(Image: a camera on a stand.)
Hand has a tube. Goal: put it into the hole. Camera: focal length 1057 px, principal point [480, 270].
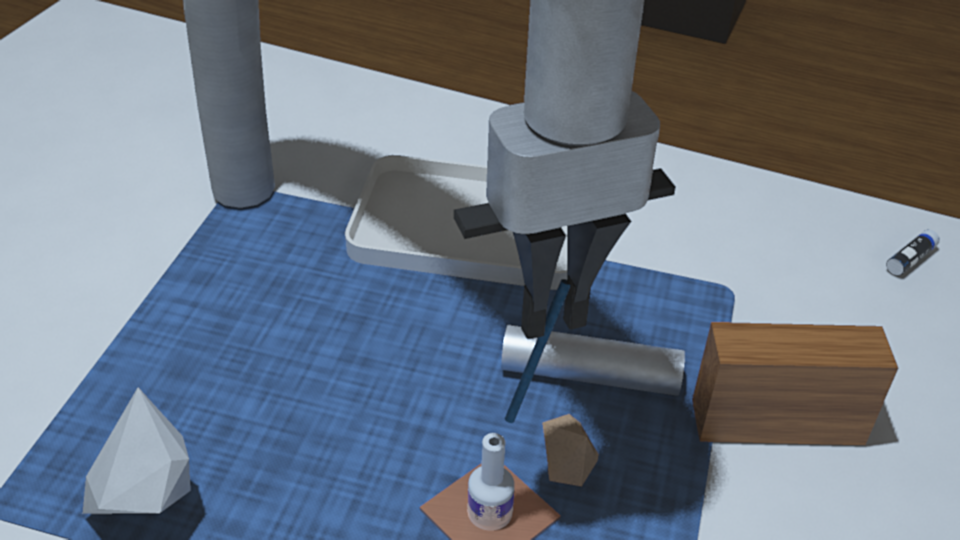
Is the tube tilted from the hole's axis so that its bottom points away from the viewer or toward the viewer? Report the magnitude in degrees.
toward, 14°
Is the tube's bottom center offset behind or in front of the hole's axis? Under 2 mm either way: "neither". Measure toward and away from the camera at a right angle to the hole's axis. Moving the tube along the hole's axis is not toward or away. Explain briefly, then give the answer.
Bottom at [509, 419], hole at [494, 441]
Gap along the axis ≈ 19.2 mm
Pushed straight in, it lands at [507, 443]
Its miss has a component of 0.5 px toward the viewer
Scale that way ≈ 1.49 px/mm
Offset = 0.5 / 1.49 = 0.3 mm
Answer: neither
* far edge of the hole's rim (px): [494, 437]
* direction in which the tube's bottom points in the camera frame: [-0.30, 0.83, 0.46]
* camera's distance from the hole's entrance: 57.0 cm
